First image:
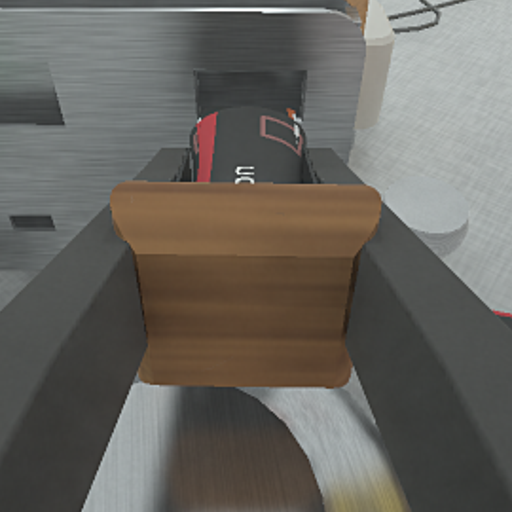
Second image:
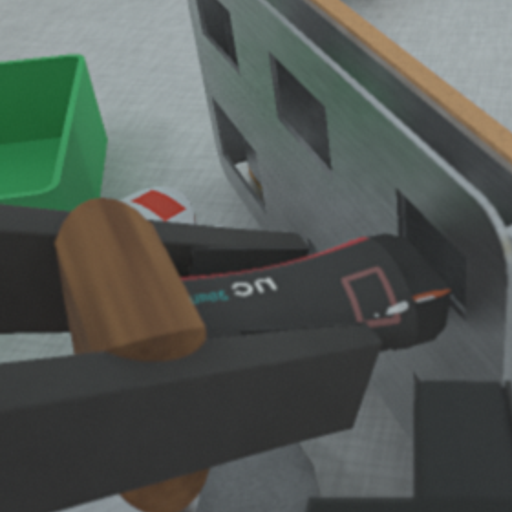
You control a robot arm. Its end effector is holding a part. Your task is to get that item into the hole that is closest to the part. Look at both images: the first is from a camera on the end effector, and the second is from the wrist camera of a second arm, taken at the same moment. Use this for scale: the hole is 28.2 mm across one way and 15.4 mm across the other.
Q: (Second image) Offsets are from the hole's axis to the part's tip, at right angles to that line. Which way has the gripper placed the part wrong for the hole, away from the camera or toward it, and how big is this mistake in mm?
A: Away from the camera, 5.8 mm.

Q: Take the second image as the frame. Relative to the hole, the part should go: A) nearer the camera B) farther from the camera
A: A

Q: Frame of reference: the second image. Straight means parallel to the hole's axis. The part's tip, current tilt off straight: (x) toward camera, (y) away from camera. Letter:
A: y

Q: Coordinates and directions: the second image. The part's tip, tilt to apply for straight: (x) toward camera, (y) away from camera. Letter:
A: x

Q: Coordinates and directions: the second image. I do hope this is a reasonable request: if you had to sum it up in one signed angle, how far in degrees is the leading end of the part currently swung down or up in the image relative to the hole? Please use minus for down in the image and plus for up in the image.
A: -6°

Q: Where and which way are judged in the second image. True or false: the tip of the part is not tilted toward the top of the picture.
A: True

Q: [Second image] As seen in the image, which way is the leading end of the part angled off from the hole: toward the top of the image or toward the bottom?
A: bottom

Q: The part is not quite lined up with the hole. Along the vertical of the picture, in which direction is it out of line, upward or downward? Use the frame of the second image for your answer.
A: Downward
